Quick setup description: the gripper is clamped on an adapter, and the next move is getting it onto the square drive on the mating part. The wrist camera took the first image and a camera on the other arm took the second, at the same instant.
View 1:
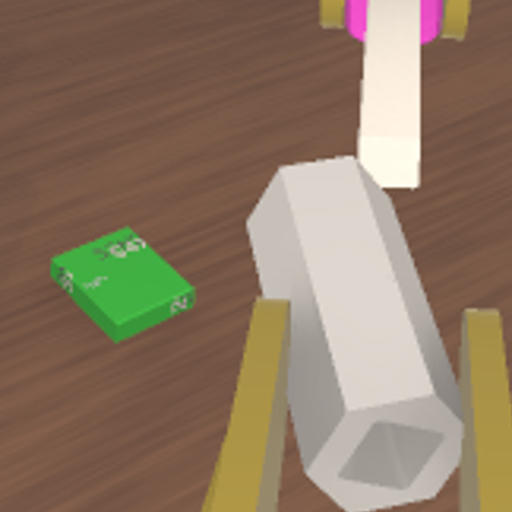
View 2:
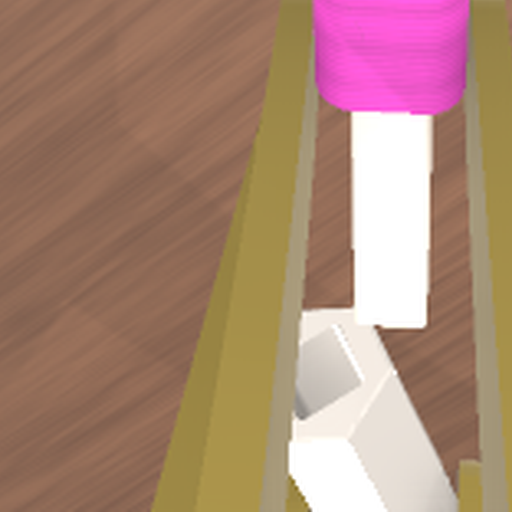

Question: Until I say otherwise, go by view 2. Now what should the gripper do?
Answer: Tilt the adapter's back end 15.6° left, pivoting on its leading end. Twist it 27.2° counterclockwise, as seen from its back end. Move the adapter 6.8 mm right and 1.0 mm away from the camera. Then slide it straight on.
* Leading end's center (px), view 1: (318, 208)
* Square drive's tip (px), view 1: (388, 162)
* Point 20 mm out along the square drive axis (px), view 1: (383, 299)
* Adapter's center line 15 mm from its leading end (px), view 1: (352, 323)
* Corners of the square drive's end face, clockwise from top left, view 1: (358, 135), (420, 138), (418, 188), (357, 185)
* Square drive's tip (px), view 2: (392, 292)
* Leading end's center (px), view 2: (319, 371)
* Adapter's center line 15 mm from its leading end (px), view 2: (363, 454)
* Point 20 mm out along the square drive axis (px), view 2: (392, 420)
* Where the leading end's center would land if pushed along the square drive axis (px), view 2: (316, 306)
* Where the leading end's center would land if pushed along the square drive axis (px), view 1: (324, 145)
